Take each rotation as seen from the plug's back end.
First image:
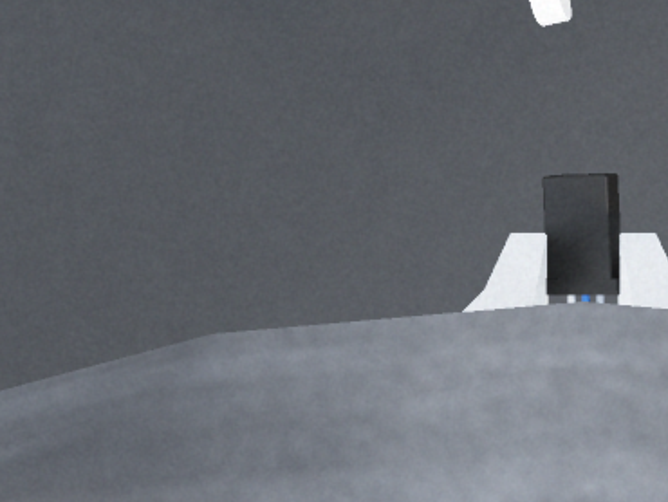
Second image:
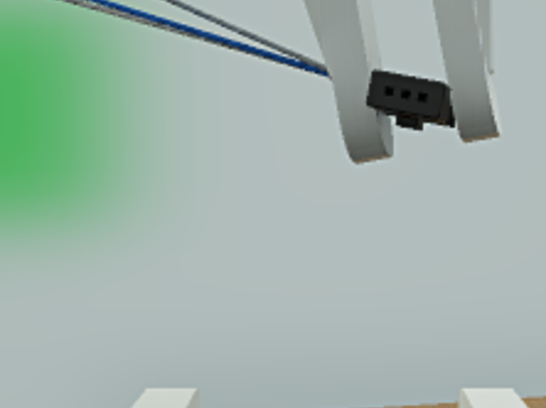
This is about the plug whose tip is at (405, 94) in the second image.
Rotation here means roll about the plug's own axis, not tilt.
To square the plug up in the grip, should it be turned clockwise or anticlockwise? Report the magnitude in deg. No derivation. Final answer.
clockwise, 22 deg
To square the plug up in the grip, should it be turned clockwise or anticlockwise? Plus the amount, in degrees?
clockwise, 22 deg
